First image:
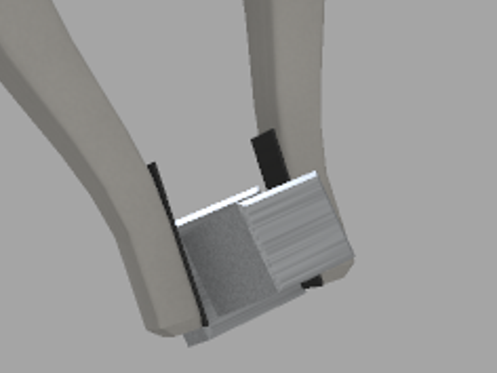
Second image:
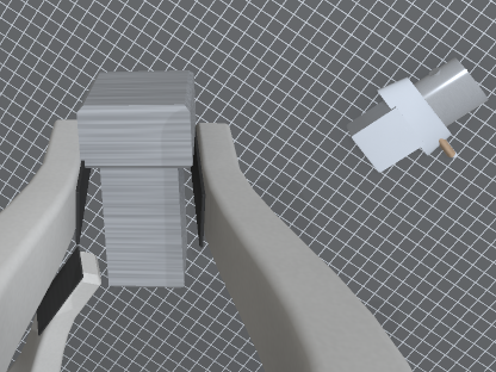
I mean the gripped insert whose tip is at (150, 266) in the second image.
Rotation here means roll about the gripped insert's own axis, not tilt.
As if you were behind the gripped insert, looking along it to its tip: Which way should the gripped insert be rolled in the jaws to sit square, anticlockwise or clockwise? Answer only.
anticlockwise
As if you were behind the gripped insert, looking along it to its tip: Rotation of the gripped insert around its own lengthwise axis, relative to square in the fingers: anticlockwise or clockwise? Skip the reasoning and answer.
clockwise
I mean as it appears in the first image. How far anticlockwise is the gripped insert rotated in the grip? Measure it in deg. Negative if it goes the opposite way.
5.9
